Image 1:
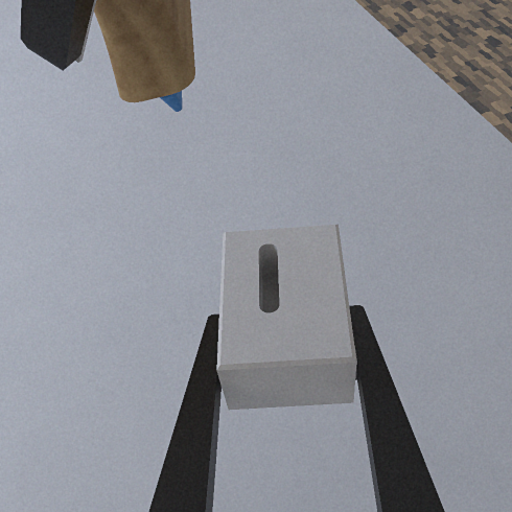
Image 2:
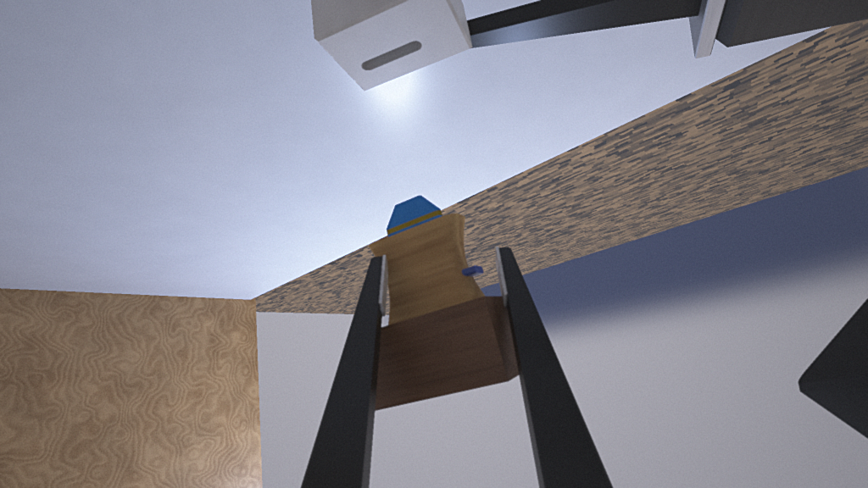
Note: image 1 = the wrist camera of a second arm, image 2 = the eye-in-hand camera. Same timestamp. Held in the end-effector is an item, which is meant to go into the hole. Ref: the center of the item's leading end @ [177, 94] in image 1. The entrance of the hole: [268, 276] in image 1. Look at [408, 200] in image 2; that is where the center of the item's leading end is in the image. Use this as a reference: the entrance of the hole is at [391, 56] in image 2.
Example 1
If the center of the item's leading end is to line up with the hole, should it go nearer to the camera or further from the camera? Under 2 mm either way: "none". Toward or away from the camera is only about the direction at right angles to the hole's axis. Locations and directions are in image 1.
nearer
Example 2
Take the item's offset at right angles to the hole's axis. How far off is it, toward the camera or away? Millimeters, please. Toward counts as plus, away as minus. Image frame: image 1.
-10 mm
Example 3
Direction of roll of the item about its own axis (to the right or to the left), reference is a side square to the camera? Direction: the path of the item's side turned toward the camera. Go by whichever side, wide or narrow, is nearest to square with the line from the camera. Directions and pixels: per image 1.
left
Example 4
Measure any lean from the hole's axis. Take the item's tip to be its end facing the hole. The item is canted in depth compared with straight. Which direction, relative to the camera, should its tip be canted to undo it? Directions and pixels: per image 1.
Toward the camera
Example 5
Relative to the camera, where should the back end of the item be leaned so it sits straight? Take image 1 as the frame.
Away from the camera
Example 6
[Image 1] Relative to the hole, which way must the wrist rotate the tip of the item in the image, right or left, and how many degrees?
Left, 7 degrees
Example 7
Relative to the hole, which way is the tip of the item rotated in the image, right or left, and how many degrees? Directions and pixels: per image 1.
Right, 7 degrees
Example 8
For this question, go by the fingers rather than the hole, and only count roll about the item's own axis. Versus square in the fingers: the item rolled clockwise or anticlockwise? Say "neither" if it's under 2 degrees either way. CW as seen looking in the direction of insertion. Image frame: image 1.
anticlockwise
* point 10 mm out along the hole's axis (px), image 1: [265, 253]
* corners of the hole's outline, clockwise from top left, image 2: [359, 64], [417, 39], [423, 48], [366, 72]
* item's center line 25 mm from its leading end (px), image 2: [423, 260]
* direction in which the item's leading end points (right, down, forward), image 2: [-0.25, -0.94, 0.22]
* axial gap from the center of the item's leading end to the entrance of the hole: 55 mm
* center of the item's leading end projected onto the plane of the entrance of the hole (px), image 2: [391, 84]
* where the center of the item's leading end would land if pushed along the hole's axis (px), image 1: [215, 259]
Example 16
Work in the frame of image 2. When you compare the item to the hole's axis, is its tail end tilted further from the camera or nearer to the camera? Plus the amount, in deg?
5 degrees further
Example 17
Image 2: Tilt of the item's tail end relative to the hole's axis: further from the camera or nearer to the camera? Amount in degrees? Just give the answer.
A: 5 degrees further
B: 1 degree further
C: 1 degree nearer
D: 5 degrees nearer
A
